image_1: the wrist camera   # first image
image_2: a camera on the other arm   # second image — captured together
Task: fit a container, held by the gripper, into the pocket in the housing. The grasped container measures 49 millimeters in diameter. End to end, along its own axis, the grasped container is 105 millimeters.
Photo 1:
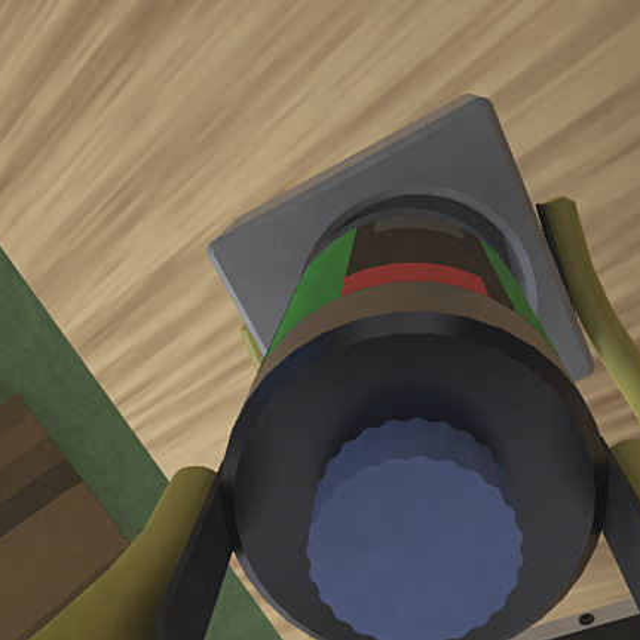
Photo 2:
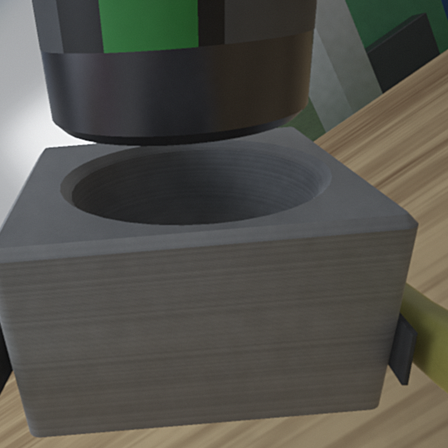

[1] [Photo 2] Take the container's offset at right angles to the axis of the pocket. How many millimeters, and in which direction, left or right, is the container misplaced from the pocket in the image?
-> 2.5 mm, left
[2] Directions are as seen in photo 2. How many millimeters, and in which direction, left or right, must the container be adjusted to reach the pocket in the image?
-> 2.5 mm, right
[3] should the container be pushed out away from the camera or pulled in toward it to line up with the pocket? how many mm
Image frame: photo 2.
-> pulled in toward the camera, 1.0 mm
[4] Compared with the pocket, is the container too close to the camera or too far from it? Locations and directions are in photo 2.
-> Too far
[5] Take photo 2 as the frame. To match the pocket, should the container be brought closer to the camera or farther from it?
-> Closer
